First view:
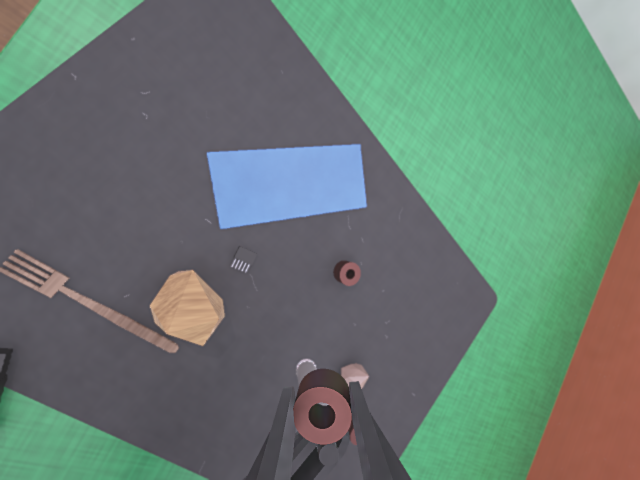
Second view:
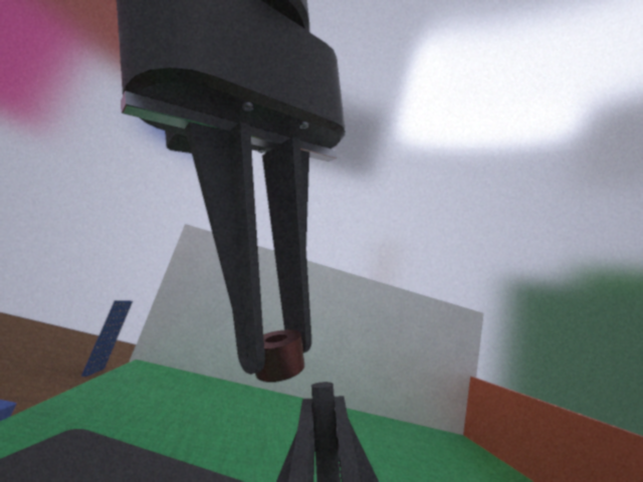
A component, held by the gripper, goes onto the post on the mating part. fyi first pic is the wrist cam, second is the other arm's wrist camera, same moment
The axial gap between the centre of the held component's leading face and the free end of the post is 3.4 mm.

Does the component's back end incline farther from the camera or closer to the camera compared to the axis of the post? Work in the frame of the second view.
closer

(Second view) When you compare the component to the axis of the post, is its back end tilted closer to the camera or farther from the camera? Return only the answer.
closer

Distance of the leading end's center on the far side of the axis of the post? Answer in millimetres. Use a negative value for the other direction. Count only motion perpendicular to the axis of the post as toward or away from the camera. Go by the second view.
23

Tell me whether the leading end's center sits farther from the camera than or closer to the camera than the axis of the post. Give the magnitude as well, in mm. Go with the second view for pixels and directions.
23 mm farther

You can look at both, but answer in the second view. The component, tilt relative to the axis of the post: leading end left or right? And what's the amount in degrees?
5° right

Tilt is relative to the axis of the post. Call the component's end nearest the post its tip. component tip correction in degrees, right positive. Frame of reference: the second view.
-5

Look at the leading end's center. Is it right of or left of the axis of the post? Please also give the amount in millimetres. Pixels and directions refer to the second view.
19 mm left

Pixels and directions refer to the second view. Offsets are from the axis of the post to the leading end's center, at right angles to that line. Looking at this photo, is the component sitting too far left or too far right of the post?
It's sitting too far left.
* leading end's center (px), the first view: (323, 393)
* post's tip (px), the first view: (328, 455)
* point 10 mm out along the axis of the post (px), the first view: (332, 468)
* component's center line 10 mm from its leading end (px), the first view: (322, 406)
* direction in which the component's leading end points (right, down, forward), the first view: [0.07, -0.05, 1.00]
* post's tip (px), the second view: (322, 384)
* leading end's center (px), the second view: (280, 369)
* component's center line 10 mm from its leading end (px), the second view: (278, 350)
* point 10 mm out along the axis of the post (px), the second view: (320, 360)
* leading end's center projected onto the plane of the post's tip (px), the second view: (280, 376)
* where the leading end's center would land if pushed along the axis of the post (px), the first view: (322, 390)

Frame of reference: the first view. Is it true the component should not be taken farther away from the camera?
No

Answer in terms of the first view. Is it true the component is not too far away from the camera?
Yes
